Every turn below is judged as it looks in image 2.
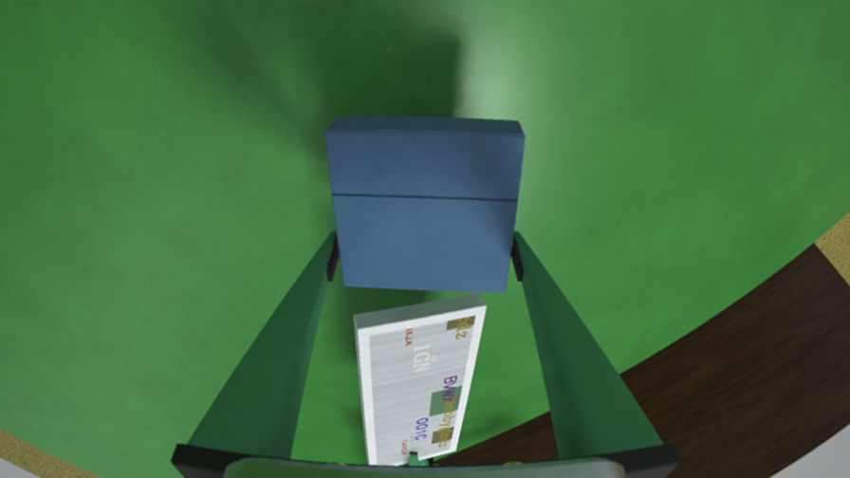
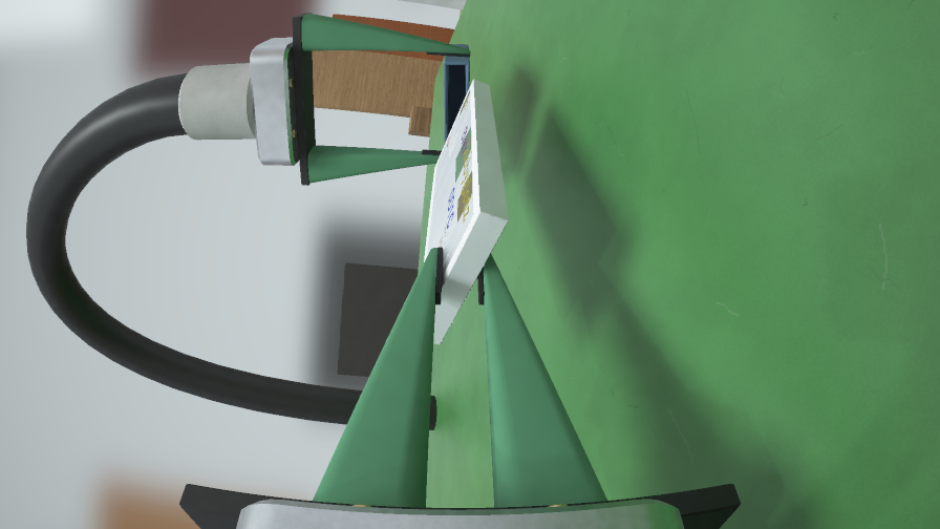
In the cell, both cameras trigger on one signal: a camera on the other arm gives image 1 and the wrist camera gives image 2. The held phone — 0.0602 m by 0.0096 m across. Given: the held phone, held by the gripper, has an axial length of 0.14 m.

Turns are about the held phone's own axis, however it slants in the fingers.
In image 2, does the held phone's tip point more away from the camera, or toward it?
Away

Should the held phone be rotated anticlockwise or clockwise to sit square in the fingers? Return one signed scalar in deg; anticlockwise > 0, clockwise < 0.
+22

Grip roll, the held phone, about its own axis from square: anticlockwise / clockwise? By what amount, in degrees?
Clockwise, 22°
